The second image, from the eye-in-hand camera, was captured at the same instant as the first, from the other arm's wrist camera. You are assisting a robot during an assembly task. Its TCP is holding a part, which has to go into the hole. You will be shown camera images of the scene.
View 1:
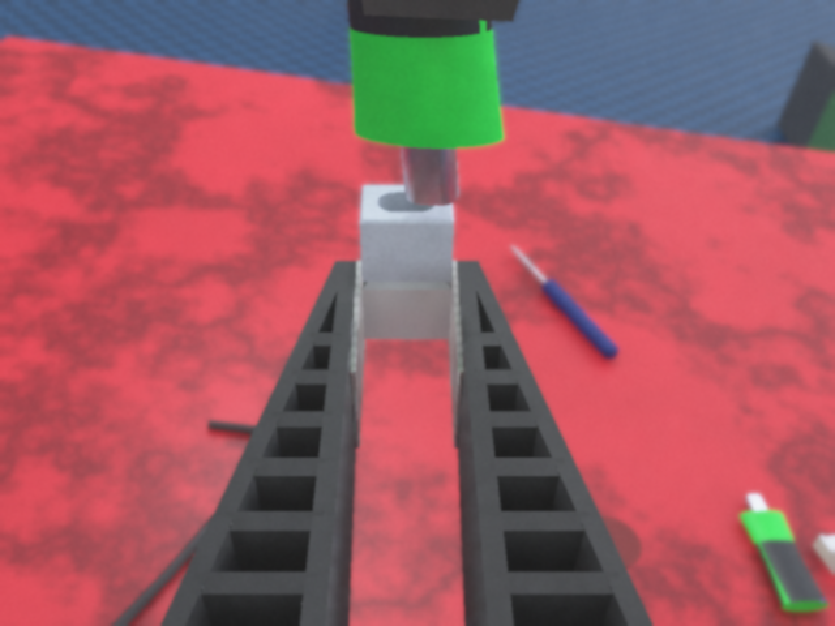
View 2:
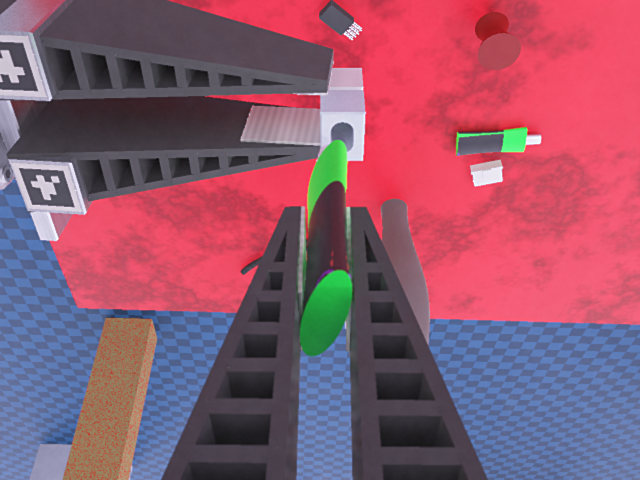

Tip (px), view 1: (432, 196)
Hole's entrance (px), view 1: (406, 201)
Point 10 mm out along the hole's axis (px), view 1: (406, 141)
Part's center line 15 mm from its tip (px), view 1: (425, 100)
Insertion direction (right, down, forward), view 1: [0.00, 0.77, 0.63]
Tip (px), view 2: (327, 157)
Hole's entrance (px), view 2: (342, 137)
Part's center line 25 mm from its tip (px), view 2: (326, 217)
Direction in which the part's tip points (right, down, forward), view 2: [0.03, -0.59, 0.80]
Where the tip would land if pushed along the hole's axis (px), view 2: (327, 150)
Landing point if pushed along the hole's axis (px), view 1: (431, 214)
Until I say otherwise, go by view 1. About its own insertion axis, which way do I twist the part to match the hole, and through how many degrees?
Counterclockwise, through 15 degrees.
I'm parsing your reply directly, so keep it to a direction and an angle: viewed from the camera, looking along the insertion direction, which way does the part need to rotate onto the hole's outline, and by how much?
counterclockwise 15°
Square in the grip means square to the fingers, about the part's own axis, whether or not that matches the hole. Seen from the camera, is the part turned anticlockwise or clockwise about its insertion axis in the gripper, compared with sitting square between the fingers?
Clockwise
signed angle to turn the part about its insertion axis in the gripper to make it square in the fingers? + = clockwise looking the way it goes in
-15°
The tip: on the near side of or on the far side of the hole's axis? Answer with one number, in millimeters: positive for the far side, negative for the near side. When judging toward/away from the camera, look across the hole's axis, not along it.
-3.5
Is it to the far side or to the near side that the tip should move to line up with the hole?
Far side
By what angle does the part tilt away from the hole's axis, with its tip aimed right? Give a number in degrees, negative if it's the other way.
5
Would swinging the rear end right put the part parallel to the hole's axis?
Yes
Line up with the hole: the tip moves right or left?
Left
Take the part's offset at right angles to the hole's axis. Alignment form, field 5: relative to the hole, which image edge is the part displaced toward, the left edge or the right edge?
Right edge
